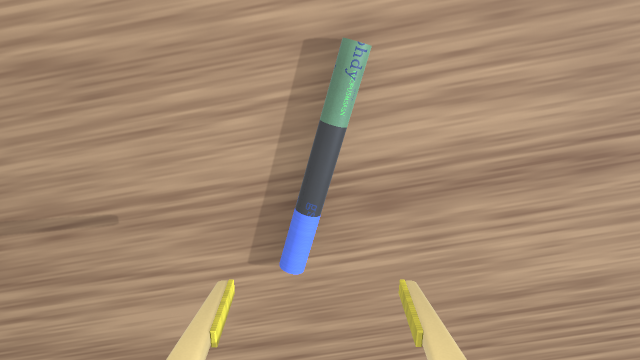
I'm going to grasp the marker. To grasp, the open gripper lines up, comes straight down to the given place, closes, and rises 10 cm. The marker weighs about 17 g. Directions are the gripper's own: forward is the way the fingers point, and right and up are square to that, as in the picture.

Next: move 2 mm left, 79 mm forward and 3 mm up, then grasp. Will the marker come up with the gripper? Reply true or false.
false

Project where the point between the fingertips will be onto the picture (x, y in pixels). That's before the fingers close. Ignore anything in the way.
(314, 204)

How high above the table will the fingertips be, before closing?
14 mm

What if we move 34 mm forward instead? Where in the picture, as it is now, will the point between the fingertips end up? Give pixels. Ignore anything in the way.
(316, 245)

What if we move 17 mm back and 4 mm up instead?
(316, 303)
